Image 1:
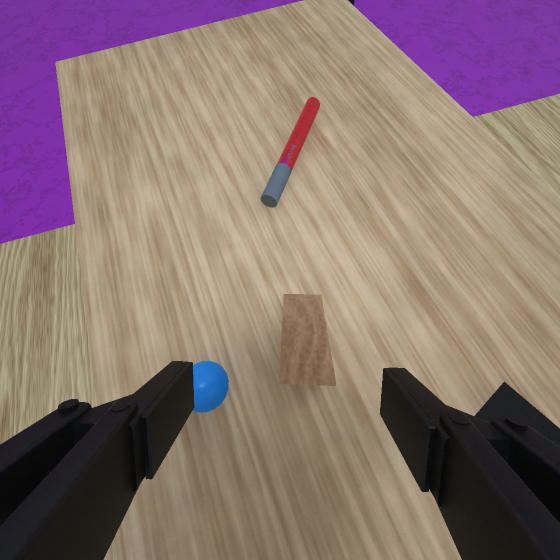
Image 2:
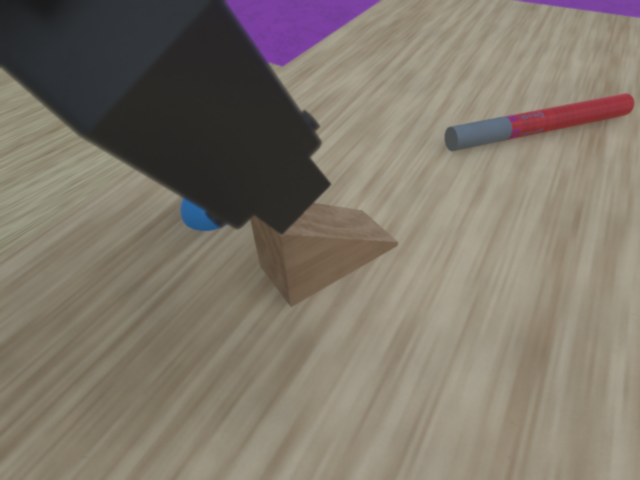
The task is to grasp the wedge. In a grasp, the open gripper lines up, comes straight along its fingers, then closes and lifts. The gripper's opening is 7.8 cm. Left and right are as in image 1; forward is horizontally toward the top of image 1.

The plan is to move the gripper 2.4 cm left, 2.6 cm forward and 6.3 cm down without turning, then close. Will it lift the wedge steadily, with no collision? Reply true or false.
false

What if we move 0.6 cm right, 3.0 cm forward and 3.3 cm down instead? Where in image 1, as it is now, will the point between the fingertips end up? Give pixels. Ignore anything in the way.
(296, 329)

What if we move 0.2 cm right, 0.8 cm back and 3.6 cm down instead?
(290, 402)

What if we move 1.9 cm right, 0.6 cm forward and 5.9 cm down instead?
(316, 375)

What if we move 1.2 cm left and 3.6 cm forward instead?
(260, 304)

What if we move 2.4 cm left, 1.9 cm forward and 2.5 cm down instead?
(242, 348)

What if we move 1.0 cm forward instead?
(286, 361)

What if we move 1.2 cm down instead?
(286, 387)

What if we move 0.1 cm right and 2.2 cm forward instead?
(288, 335)
